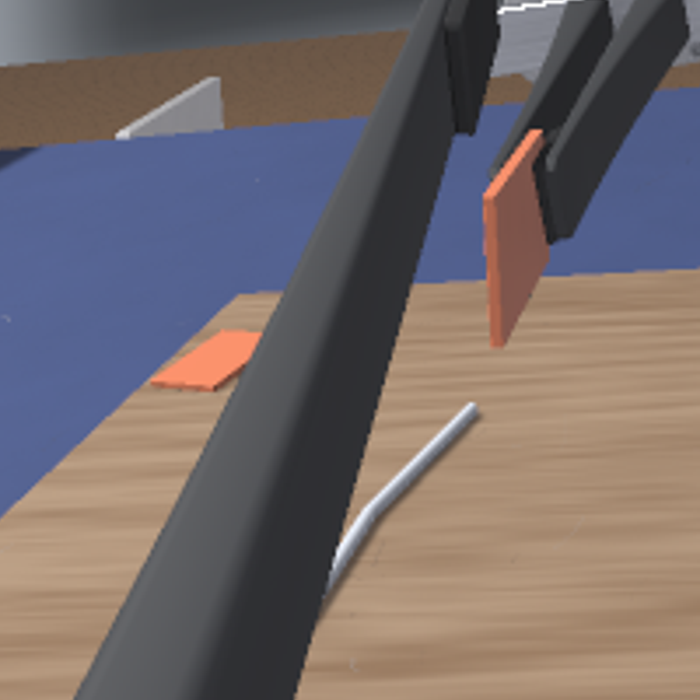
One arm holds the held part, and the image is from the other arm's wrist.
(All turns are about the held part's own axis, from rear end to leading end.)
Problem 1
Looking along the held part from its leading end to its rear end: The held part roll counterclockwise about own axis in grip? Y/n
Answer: no
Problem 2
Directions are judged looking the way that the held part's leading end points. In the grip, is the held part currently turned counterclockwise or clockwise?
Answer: counterclockwise
